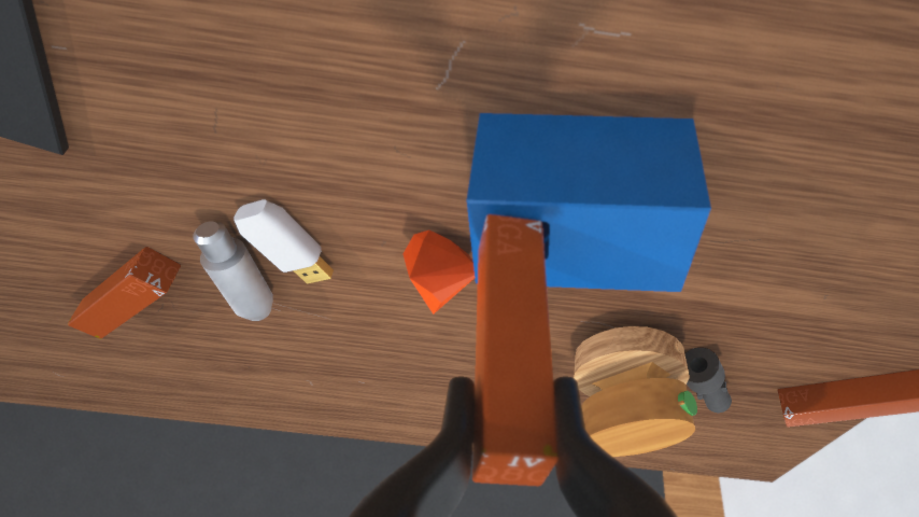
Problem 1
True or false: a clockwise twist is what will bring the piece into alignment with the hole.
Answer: False
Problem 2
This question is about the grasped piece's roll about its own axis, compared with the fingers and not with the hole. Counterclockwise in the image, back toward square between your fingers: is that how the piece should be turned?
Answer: Yes
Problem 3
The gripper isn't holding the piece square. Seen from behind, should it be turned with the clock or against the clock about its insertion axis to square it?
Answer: It should be turned against the clock.
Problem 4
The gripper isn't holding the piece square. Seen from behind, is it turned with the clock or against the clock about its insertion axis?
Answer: It's turned with the clock.
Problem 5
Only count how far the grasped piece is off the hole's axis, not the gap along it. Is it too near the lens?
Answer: Yes
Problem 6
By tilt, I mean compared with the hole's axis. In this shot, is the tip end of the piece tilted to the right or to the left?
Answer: It's tilted to the left.
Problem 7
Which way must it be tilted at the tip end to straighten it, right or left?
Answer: right
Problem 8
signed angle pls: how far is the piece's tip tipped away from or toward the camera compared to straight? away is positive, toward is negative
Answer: +3°
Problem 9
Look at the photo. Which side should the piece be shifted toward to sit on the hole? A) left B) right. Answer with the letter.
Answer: B
